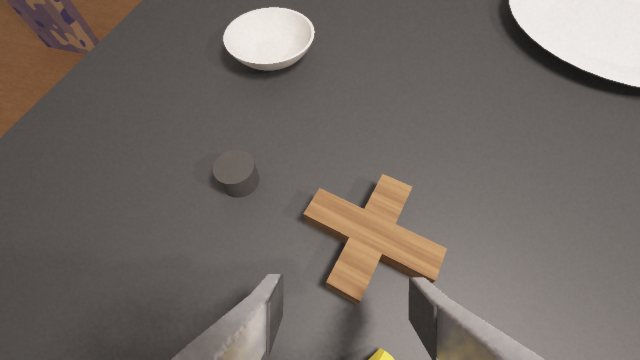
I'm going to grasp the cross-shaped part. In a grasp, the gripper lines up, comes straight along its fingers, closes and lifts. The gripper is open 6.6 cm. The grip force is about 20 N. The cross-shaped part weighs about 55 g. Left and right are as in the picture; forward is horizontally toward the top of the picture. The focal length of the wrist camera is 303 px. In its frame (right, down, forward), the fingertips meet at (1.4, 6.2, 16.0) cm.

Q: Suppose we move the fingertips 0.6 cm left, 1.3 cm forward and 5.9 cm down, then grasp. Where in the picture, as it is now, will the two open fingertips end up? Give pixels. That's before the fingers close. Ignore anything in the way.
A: (286, 290) and (378, 292)

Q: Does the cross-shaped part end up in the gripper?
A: No.

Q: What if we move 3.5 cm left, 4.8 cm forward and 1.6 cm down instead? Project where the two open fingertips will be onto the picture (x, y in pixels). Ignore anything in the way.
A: (237, 222) and (337, 224)

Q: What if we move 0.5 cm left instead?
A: (274, 294) and (399, 298)

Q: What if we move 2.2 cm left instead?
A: (242, 295) and (366, 298)

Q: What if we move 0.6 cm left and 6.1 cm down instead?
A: (285, 310) and (379, 312)
